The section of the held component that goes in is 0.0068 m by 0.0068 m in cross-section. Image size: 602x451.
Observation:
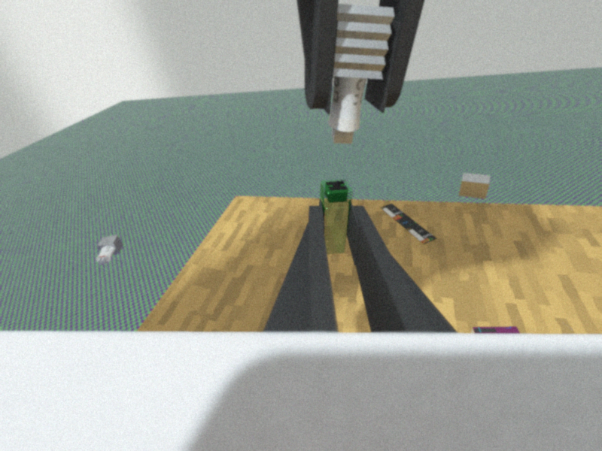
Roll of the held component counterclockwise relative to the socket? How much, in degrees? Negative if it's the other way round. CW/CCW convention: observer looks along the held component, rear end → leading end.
-9
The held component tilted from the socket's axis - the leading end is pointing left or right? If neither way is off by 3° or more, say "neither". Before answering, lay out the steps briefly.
Leading end at [341, 140]
30 mm back along its center line: [353, 48]
If it were straight, that would be at [351, 48]
The difference has a component of 2.7 px right
At about 3.17 px/mm, that's 2.7 / 3.17 = 0.9 mm
Its rear end leans asin(0.9 / 30) = 2° that way, so its leading end points left
Answer: neither
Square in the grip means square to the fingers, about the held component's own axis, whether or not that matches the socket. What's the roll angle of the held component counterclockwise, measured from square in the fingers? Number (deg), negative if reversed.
-9
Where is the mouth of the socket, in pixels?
[336, 185]
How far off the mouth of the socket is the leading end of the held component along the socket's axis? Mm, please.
20.5 mm
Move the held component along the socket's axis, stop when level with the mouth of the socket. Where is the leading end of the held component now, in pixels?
[336, 189]
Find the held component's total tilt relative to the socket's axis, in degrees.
2°
